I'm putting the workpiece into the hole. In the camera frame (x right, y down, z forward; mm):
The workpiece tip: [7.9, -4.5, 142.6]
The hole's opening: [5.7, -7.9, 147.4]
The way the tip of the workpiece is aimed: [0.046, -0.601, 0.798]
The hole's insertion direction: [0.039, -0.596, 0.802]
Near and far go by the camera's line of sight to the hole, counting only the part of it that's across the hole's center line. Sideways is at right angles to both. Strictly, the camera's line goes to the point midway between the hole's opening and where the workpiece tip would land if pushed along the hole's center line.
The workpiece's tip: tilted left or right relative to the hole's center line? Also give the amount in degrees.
0°

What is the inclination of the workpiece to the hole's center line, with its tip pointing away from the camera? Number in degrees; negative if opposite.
0

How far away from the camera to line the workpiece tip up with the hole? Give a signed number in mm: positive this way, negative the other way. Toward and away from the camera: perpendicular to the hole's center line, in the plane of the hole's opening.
0.0

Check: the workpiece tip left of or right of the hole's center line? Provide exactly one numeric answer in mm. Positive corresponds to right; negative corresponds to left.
2.5
